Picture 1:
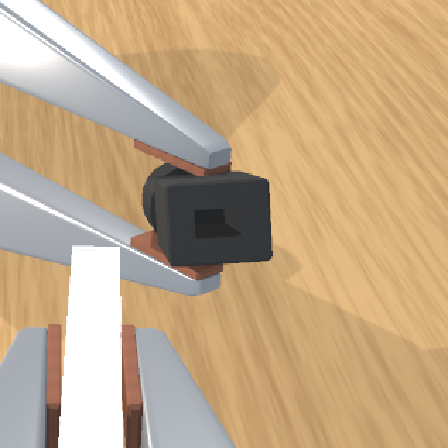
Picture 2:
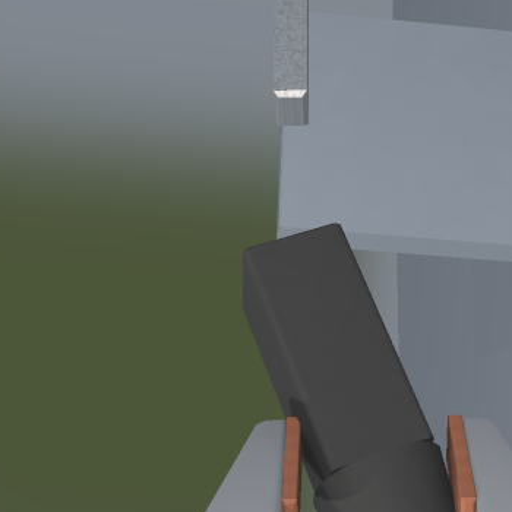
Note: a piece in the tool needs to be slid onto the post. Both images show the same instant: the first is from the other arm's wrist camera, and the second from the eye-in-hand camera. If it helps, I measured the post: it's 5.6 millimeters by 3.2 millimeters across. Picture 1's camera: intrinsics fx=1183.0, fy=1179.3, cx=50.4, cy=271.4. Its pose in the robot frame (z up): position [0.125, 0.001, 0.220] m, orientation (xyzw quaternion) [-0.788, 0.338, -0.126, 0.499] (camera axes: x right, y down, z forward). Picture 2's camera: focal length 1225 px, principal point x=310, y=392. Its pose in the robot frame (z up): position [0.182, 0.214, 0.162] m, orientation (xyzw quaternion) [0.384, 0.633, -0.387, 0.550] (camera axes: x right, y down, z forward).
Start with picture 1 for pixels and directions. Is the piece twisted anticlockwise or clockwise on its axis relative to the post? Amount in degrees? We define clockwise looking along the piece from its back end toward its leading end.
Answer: clockwise, 5°
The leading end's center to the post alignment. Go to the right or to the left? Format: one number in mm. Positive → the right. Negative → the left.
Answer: -15
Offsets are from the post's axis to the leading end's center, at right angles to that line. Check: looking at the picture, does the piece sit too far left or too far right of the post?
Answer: Too far right
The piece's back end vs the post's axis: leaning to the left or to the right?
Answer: left
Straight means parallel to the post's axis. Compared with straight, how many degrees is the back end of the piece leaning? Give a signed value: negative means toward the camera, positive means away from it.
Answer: +20°
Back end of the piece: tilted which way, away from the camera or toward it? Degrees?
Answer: Away from the camera, 20°
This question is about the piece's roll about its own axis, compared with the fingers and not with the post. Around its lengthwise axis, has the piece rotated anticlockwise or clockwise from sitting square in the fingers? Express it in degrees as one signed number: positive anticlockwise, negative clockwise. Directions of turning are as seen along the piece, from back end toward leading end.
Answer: -5
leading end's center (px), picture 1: x=219, y=222
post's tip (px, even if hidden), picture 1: x=95, y=256
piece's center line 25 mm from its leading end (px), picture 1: x=200, y=209
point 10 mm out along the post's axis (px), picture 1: x=96, y=221
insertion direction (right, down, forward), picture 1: [-0.05, 0.45, -0.89]
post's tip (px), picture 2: x=291, y=111
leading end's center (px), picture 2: x=289, y=266
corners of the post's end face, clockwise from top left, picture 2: x=278, y=97, x=302, y=96, x=303, y=125, x=280, y=125
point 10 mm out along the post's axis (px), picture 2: x=290, y=202
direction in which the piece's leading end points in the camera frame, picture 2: [-0.35, -0.86, 0.37]
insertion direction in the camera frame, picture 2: [0.00, -0.93, 0.37]
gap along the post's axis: 9 mm
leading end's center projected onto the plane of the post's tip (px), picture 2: x=289, y=194
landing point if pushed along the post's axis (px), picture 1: x=224, y=253
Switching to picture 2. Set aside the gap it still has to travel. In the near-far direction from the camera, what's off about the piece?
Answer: It's too far from the camera.
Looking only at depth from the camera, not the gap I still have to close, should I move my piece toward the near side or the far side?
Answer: Toward the near side.
